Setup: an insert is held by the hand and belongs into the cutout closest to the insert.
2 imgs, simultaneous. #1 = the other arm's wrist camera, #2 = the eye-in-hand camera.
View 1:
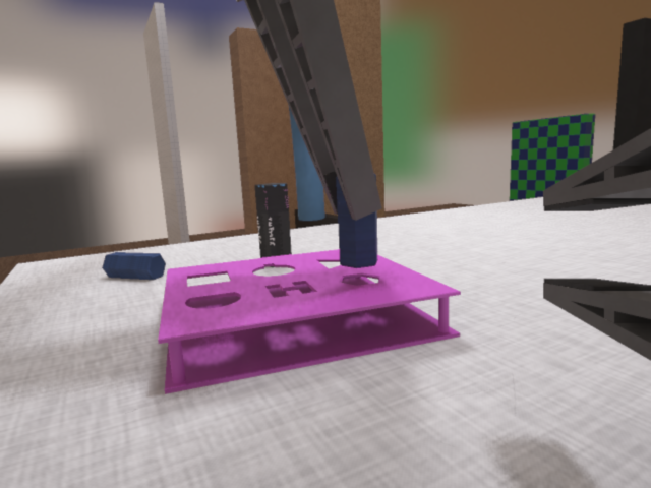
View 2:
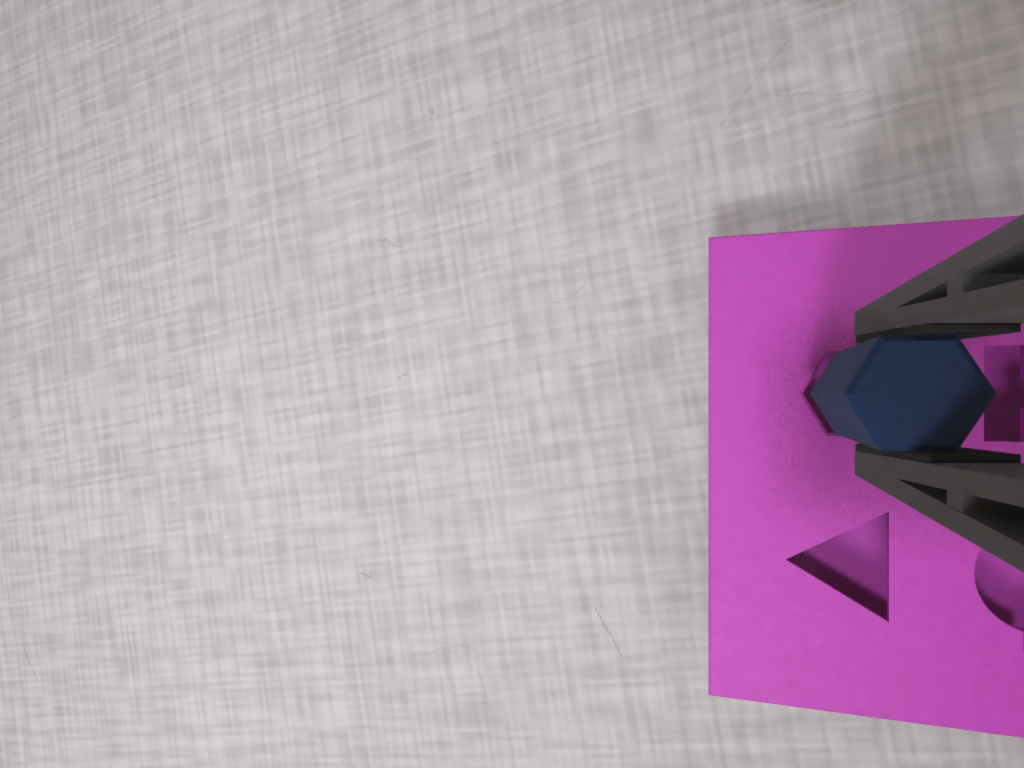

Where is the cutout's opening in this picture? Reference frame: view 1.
[359, 278]

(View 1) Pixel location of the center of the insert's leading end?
[359, 263]

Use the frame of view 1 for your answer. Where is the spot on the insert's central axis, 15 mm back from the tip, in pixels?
[358, 236]

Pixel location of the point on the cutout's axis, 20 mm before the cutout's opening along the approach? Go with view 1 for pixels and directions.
[358, 242]

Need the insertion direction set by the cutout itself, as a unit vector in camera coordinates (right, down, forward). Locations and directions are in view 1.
[0.05, 0.98, 0.19]

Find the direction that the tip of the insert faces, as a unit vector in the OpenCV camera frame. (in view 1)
[0.05, 0.98, 0.19]

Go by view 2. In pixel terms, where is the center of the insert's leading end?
[861, 393]

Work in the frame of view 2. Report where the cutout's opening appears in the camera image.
[853, 393]

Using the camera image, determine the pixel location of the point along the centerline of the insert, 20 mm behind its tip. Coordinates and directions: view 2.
[881, 393]

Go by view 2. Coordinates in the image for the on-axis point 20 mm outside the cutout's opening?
[871, 393]

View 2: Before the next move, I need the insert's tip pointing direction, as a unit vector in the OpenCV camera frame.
[0.31, 0.00, 0.95]

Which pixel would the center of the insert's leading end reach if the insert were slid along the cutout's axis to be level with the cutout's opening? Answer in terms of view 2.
[854, 393]

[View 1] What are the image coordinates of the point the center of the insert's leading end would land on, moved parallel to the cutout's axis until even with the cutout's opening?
[359, 278]
